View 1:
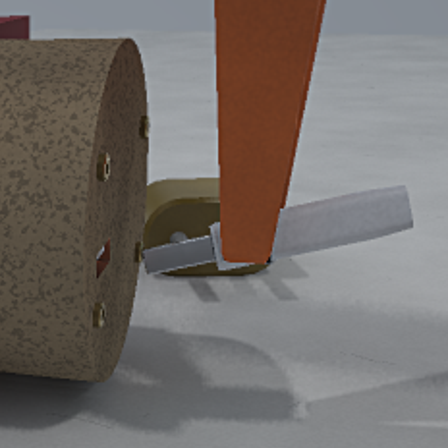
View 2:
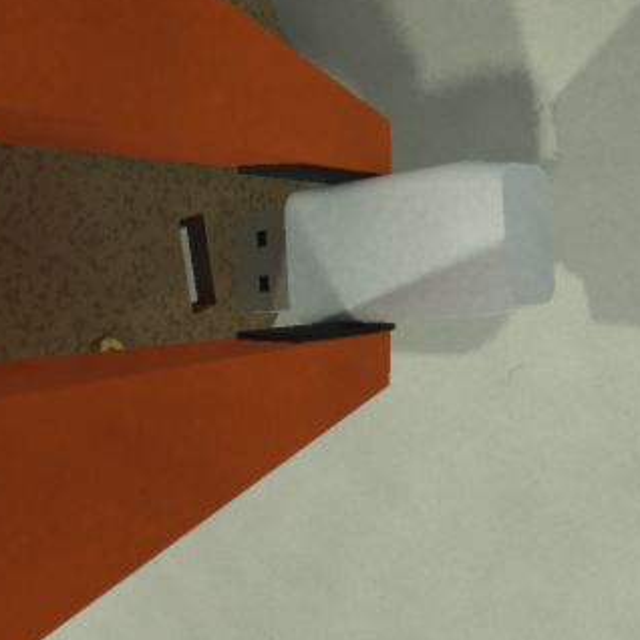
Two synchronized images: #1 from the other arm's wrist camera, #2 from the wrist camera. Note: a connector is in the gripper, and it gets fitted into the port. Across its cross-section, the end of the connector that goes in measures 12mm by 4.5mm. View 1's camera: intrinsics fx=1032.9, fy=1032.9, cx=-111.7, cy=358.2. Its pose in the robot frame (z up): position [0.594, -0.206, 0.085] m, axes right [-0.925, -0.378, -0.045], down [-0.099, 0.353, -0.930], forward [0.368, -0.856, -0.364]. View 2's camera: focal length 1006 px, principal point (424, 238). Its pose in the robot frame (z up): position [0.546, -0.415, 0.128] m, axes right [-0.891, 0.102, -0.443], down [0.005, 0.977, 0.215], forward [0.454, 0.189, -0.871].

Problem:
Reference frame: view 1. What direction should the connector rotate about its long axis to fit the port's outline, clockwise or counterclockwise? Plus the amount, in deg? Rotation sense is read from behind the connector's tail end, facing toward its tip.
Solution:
13° counterclockwise
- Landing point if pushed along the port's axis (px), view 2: (198, 263)
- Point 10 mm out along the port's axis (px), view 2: (262, 264)
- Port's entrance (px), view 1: (103, 258)
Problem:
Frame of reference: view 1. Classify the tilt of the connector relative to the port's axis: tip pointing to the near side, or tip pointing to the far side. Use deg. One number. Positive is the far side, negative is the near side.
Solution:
-4
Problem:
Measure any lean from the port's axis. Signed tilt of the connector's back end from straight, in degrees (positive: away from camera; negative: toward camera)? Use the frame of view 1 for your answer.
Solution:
+4°
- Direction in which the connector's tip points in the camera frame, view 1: [-0.93, 0.18, 0.33]
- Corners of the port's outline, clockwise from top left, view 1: (110, 237), (109, 261), (96, 280), (97, 254)
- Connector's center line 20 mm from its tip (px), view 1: (261, 237)
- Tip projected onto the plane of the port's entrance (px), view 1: (103, 259)
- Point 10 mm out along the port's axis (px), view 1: (158, 261)
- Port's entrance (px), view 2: (198, 263)
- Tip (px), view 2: (248, 264)
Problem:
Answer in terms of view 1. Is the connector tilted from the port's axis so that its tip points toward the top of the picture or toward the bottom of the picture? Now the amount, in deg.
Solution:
16° down
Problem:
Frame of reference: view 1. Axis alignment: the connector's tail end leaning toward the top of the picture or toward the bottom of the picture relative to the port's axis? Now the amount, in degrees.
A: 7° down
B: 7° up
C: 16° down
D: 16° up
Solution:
D
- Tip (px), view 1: (146, 261)
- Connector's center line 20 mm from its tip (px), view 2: (360, 252)
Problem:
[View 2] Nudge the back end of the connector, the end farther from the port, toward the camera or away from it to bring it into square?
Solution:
Away from it
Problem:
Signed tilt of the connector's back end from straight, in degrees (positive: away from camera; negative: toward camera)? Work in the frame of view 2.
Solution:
-16°
